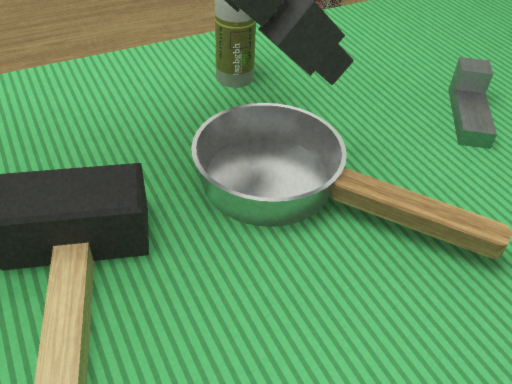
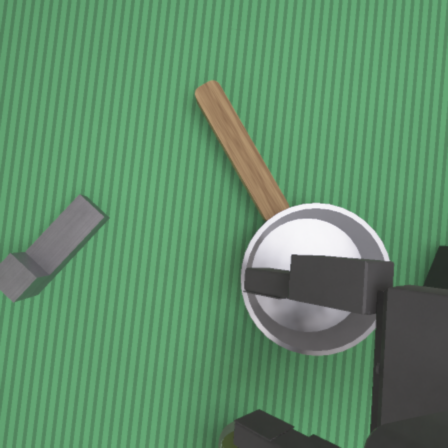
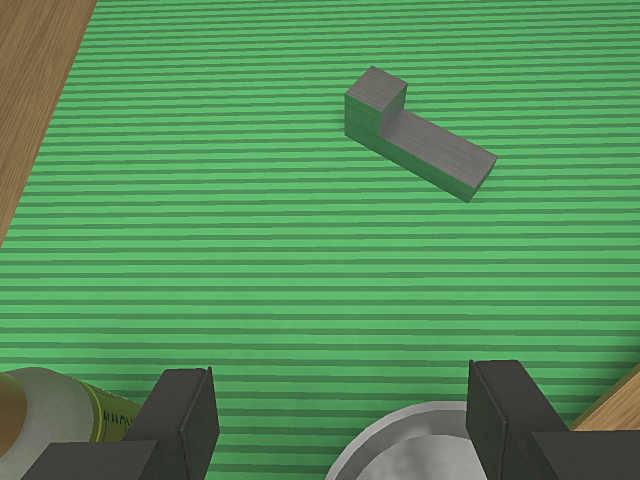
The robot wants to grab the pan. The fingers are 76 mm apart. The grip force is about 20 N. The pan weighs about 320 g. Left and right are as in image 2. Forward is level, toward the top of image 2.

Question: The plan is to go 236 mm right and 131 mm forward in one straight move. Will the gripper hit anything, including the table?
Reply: No.
